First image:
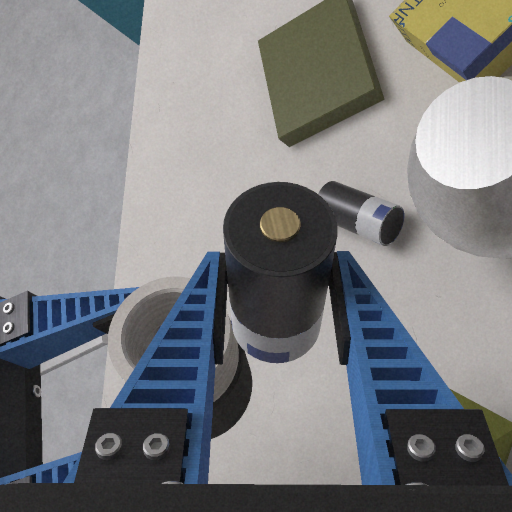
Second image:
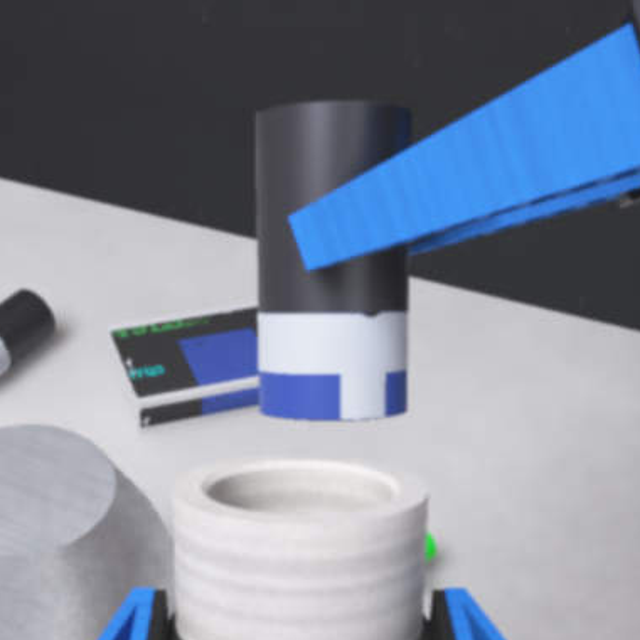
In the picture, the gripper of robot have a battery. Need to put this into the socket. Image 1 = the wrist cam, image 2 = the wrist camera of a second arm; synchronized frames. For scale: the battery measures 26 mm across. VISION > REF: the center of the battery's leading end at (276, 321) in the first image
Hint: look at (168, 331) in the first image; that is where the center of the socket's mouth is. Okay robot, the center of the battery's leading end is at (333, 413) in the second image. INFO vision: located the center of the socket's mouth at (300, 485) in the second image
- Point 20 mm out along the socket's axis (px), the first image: (152, 304)
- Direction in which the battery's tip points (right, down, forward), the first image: [0.02, 0.58, 0.82]
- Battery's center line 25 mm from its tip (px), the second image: (333, 267)
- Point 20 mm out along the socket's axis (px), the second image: (301, 349)
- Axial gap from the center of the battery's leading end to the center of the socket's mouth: 4.1 mm
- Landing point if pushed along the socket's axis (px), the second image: (332, 435)
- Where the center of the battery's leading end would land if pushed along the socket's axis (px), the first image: (277, 326)

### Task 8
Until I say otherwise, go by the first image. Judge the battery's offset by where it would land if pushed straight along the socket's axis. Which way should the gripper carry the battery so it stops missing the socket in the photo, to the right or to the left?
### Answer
It should carry it to the left.

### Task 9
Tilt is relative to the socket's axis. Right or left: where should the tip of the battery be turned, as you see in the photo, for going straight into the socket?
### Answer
right

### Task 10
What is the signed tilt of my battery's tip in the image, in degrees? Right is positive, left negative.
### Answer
-5.4°
